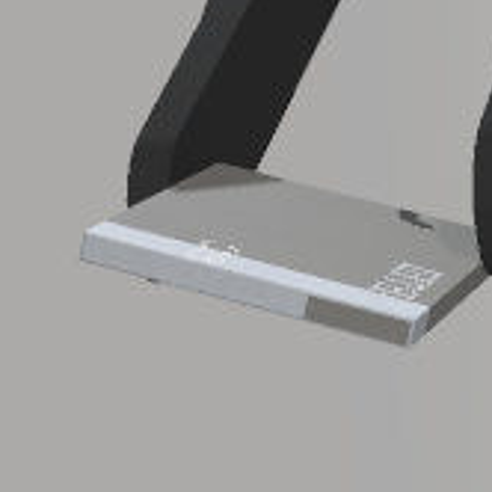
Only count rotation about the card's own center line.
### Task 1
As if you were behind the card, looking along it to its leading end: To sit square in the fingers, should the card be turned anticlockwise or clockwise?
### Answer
clockwise

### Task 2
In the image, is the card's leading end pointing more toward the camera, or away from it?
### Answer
toward

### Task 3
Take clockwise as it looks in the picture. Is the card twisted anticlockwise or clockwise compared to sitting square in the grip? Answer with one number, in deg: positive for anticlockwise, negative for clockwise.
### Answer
-16

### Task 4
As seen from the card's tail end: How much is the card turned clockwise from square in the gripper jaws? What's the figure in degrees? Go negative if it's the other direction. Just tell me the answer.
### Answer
-16
